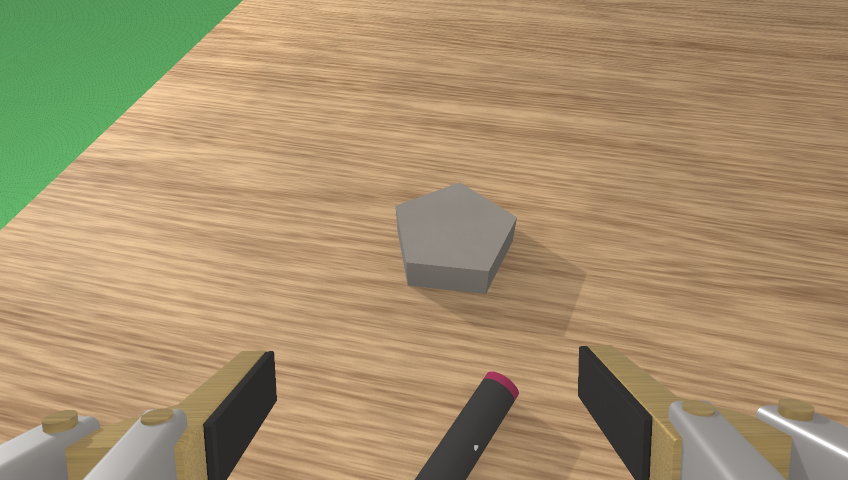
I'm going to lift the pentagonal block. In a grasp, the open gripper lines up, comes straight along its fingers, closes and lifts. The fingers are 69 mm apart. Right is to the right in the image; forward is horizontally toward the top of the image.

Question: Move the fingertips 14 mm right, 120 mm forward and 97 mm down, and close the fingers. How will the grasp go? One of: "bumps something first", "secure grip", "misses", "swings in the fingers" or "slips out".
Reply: secure grip

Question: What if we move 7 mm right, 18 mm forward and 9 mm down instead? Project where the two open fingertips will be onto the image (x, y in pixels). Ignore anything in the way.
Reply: (321, 328) and (582, 324)

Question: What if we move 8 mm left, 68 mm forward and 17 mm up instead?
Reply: (282, 135) and (517, 131)

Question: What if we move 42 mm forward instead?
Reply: (304, 240) and (547, 236)
